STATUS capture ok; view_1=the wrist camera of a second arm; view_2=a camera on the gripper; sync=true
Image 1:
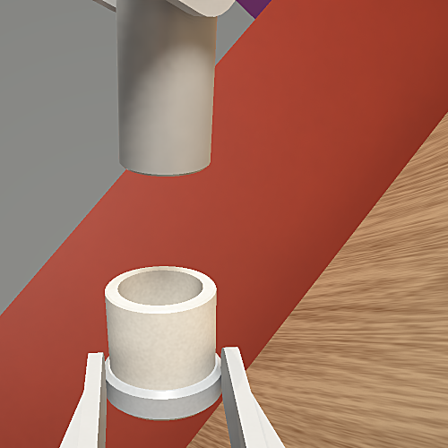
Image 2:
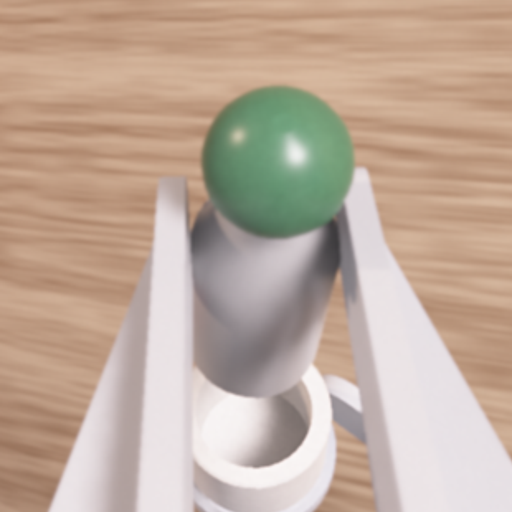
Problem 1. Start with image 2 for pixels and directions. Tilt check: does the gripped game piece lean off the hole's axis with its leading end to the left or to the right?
Left
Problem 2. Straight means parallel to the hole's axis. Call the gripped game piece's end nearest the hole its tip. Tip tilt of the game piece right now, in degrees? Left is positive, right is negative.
+3°
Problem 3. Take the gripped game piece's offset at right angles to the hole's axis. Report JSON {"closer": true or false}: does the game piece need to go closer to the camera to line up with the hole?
{"closer": true}
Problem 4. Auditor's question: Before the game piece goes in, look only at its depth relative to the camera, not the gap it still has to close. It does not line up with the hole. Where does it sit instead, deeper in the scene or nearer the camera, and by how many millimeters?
Deeper in the scene, 1.9 mm
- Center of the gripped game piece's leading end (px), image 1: [164, 163]
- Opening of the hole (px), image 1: [160, 286]
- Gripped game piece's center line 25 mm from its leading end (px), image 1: [166, 14]
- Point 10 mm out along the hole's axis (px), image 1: [158, 239]
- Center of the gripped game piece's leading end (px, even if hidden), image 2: [252, 336]
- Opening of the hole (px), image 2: [254, 410]
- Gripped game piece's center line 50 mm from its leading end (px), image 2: [280, 144]
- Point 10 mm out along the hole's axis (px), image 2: [253, 387]
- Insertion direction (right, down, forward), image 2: [0.04, 0.50, 0.87]
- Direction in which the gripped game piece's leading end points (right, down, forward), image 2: [-0.02, 0.50, 0.87]
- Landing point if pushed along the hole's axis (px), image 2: [253, 397]
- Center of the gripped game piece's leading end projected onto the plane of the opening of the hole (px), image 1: [167, 284]
